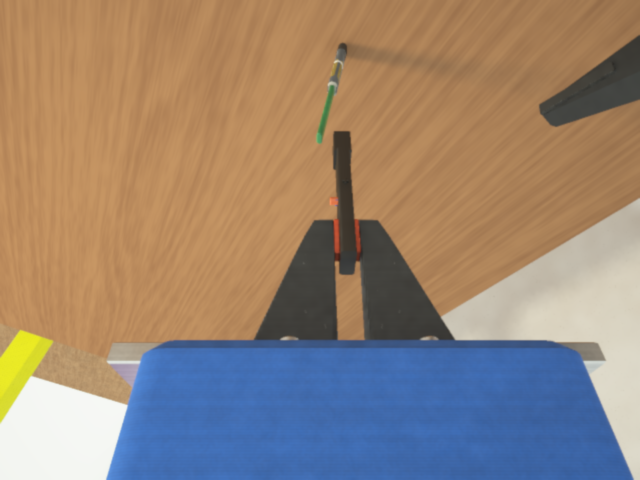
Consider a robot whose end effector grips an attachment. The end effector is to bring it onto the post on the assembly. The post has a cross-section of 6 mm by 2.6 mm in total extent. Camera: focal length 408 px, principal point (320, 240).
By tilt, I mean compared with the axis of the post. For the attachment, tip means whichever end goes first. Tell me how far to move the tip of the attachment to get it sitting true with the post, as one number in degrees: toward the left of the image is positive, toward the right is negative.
-9°
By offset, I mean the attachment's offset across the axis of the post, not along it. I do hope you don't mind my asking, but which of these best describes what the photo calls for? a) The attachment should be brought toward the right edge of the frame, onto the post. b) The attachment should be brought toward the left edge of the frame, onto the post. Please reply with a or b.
b
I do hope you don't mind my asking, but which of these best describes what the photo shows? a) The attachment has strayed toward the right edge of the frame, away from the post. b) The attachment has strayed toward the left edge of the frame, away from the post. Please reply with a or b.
a
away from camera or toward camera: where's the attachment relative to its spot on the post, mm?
toward camera, 4 mm
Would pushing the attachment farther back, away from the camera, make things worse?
No
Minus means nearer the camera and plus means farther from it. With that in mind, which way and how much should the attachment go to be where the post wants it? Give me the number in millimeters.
+4 mm
